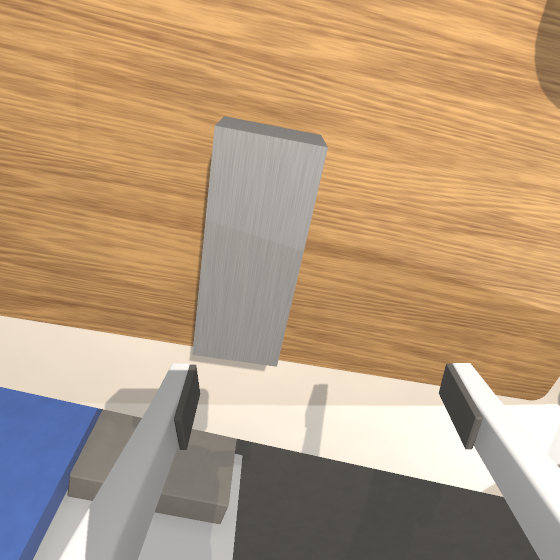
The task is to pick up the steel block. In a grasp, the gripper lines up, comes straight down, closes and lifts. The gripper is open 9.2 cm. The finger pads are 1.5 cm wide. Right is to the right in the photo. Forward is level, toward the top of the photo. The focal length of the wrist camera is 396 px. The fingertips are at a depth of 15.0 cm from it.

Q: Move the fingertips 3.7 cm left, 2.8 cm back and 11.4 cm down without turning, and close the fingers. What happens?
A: It slips out of the fingers as they lift.

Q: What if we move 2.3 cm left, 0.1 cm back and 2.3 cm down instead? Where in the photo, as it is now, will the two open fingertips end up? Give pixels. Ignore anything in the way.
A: [155, 343] and [369, 342]

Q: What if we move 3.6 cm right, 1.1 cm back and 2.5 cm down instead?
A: [291, 358] and [496, 358]
